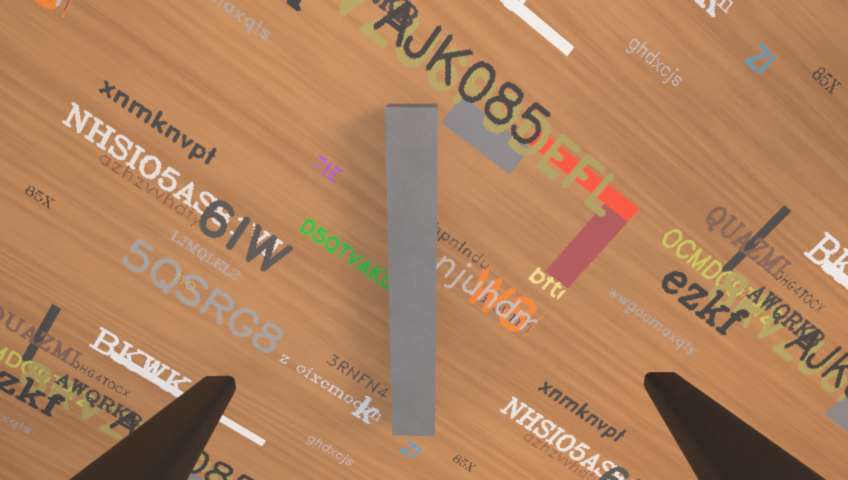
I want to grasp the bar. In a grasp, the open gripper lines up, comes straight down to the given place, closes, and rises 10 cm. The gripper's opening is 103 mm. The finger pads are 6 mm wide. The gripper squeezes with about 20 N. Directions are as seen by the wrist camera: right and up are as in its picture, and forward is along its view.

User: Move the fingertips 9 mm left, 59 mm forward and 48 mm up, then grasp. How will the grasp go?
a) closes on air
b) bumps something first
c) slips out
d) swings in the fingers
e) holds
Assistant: e
